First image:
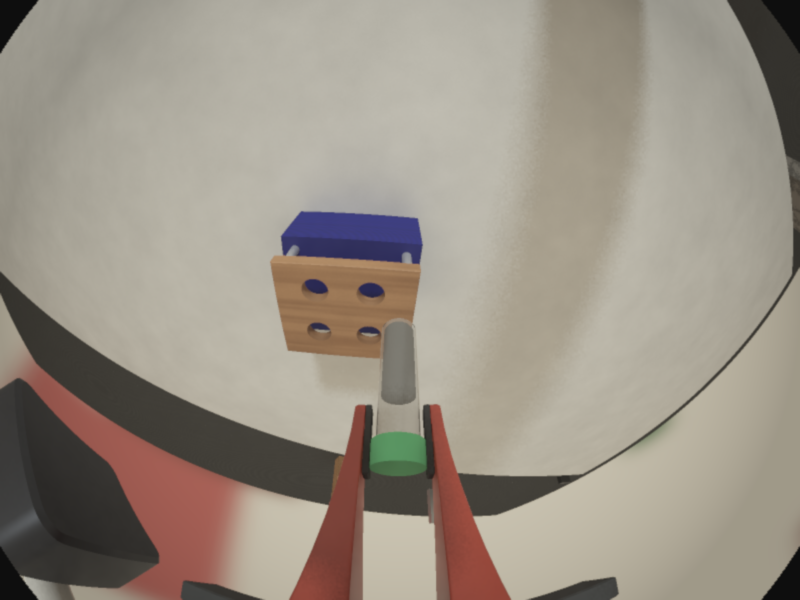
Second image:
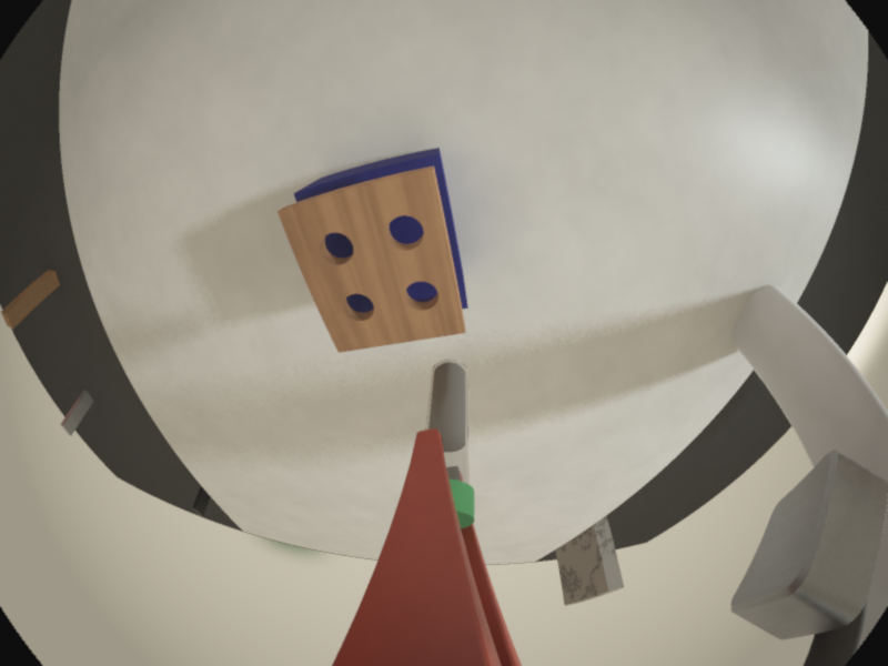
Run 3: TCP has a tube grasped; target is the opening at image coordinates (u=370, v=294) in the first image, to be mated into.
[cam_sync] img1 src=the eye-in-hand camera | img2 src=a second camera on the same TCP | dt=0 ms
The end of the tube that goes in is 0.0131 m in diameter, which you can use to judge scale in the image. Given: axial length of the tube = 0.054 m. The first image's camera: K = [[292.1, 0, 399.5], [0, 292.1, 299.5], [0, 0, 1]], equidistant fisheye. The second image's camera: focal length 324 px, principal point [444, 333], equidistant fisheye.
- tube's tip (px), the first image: [398, 329]
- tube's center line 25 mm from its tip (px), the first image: [398, 383]
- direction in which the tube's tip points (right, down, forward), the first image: [0.00, -0.64, 0.76]
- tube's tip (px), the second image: [449, 371]
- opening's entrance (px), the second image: [421, 296]
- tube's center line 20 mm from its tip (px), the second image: [447, 415]
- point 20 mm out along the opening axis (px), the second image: [418, 324]
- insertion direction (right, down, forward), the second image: [-0.01, -0.60, 0.80]
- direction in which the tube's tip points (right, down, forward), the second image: [0.04, -0.60, 0.80]
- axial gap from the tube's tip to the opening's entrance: 33.3 mm
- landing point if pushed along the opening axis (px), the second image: [447, 317]
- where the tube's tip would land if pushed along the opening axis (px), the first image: [398, 281]
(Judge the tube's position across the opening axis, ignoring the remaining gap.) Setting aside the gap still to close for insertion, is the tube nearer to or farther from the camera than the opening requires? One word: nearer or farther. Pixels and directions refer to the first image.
nearer
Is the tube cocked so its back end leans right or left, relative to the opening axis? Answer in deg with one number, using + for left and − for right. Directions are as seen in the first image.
1
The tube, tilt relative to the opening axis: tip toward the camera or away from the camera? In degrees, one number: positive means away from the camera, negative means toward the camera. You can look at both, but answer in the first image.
-3
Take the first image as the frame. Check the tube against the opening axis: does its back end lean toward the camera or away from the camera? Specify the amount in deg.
away, 3 degrees
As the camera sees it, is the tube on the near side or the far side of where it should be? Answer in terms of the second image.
the far side
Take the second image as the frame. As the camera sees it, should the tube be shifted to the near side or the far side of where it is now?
the near side
